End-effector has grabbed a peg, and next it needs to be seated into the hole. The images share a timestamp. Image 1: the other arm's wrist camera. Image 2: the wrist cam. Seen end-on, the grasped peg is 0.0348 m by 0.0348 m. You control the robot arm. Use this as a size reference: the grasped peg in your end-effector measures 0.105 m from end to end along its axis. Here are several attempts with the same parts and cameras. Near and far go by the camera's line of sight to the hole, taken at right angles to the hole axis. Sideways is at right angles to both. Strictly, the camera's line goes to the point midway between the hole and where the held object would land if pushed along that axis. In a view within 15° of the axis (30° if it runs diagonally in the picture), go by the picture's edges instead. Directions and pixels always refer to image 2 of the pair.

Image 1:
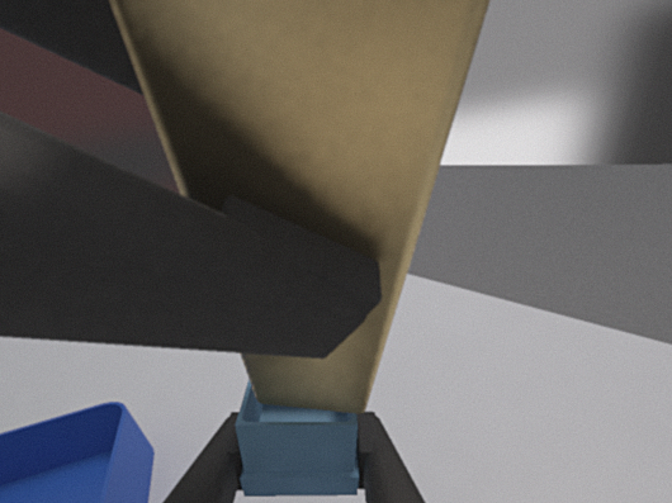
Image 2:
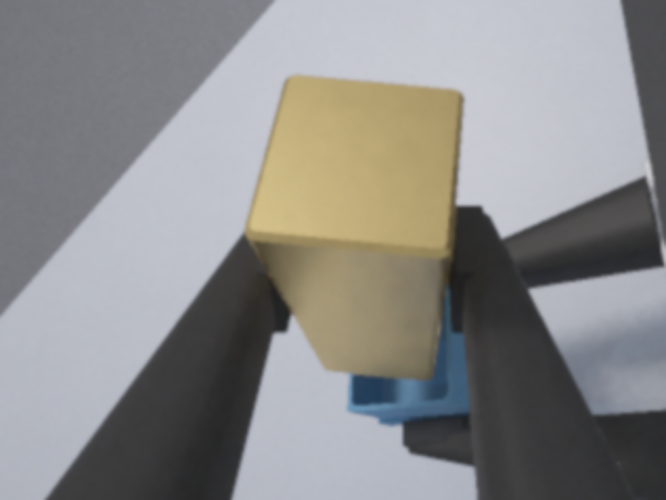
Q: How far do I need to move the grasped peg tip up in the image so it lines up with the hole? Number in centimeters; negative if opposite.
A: -0.55

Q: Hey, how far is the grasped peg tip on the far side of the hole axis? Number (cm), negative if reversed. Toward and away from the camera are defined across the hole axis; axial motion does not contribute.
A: 0.25
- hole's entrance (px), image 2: (398,347)
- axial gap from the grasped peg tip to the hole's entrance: 1.09 cm

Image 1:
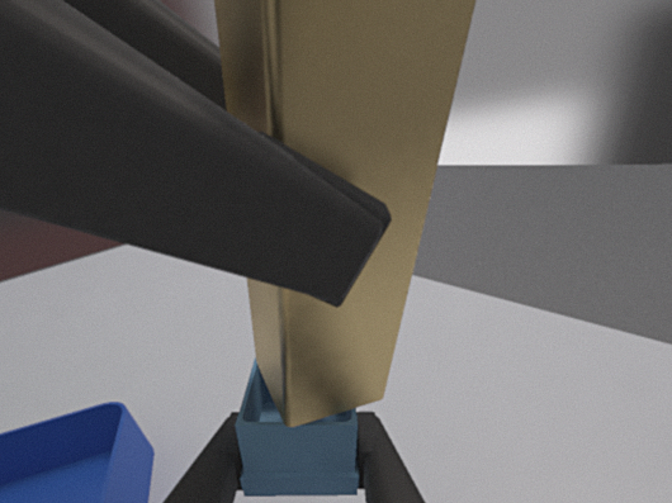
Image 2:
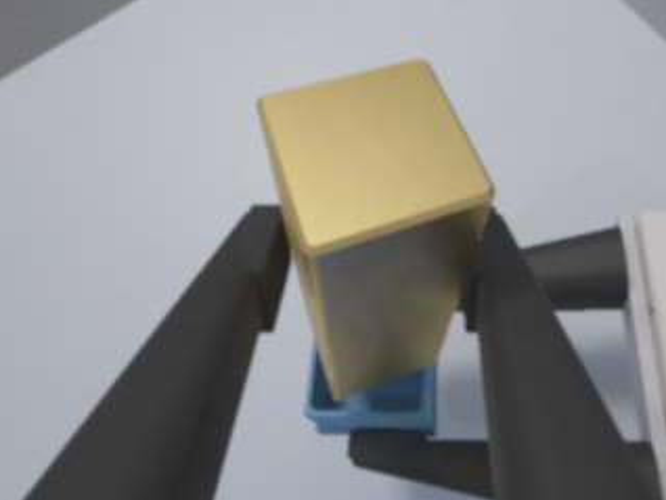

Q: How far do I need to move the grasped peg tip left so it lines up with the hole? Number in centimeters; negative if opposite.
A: 0.38

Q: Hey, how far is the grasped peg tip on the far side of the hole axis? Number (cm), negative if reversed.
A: 0.50
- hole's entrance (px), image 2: (369,353)
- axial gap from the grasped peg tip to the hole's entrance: 0.41 cm

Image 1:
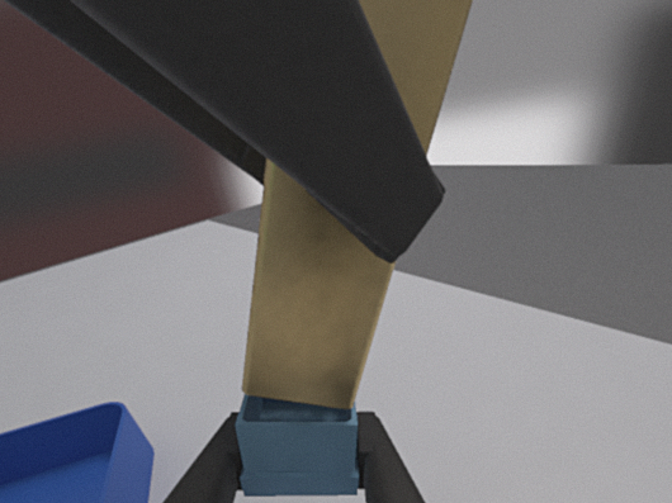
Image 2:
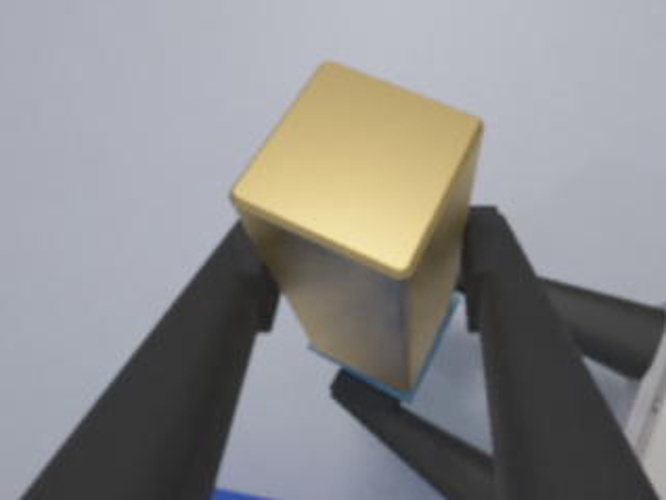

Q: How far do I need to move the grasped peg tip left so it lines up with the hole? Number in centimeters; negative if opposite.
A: -0.01

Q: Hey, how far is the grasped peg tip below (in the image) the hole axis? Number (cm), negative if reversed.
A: 0.01
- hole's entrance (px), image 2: (384,321)
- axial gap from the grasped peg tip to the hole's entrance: 0.50 cm

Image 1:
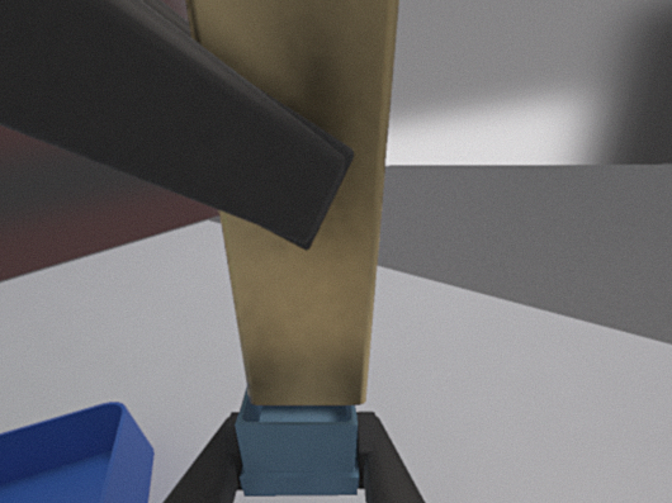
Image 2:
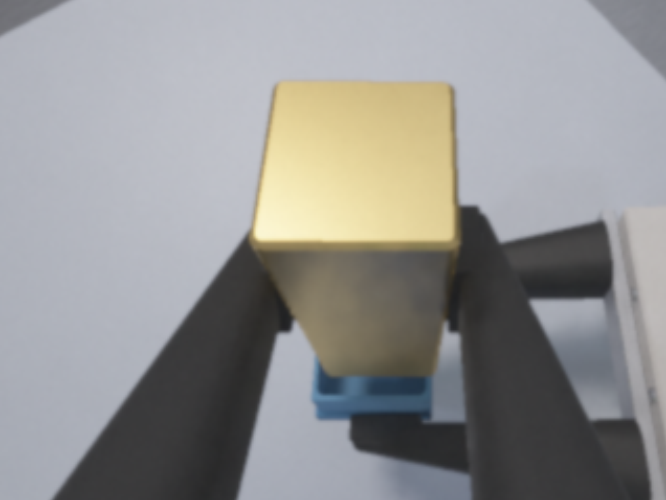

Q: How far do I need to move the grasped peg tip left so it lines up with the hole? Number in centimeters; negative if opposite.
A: 0.33

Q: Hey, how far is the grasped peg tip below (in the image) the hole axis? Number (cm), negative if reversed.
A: -0.38
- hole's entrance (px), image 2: (373,339)
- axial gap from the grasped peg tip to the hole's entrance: 0.83 cm
